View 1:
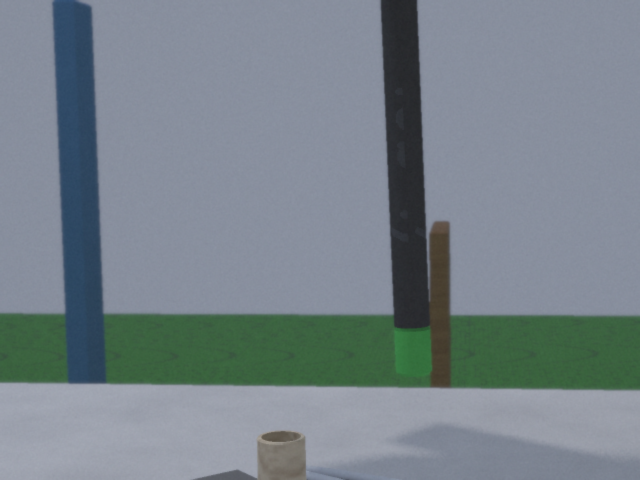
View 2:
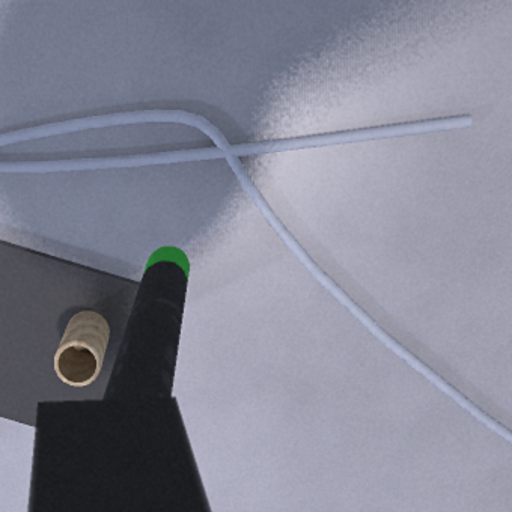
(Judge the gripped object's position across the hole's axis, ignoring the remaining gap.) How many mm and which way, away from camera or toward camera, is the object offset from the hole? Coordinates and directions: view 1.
10.1 mm away from the camera.
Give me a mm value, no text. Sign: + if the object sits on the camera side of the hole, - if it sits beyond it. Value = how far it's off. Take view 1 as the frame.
-10.1
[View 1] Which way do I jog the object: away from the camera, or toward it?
toward
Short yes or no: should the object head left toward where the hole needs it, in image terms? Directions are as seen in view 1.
Yes
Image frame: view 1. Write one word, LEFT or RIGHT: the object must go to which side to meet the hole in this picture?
LEFT
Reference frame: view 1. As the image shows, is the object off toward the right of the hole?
Yes
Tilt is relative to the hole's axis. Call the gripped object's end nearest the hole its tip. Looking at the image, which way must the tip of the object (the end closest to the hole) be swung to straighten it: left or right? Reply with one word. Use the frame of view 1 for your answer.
left
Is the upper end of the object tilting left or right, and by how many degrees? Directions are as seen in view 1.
Left, 1.7 degrees
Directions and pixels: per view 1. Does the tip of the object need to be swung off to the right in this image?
No.
